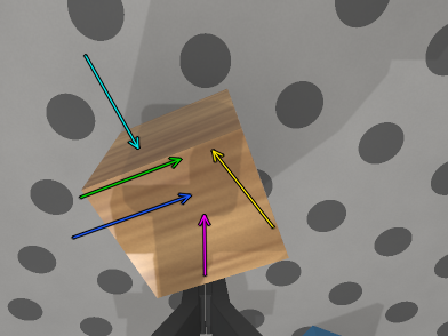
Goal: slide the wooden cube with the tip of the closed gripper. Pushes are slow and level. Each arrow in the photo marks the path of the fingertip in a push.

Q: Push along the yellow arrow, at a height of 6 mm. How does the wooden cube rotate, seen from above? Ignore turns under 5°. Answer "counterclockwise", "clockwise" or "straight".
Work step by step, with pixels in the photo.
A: The push goes from (273, 227) to (213, 151).
In the photo, it goes mostly up.
The center of mass is at (194, 187). Projected to the push's height, it's at (195, 166).
The push's line passes right of the center of mass.
Pushing up, right of the center of mass, turns it counterclockwise.
Answer: counterclockwise
